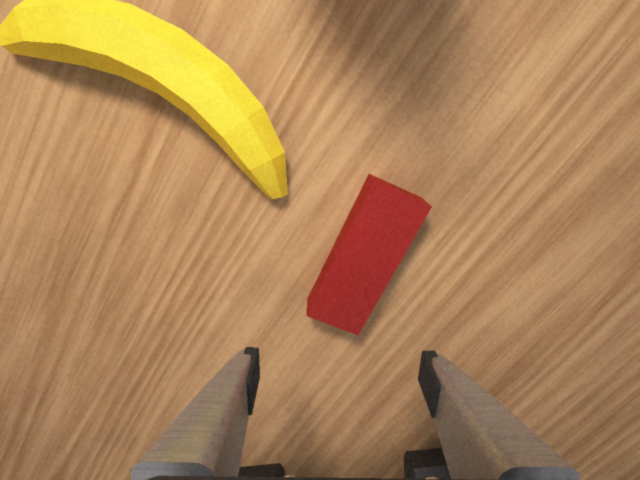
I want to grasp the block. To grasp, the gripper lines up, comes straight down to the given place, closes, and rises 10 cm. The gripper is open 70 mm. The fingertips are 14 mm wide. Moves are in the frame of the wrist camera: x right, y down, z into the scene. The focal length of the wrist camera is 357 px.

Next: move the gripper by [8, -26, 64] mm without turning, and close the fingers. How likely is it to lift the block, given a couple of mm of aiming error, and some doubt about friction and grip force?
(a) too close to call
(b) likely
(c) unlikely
a
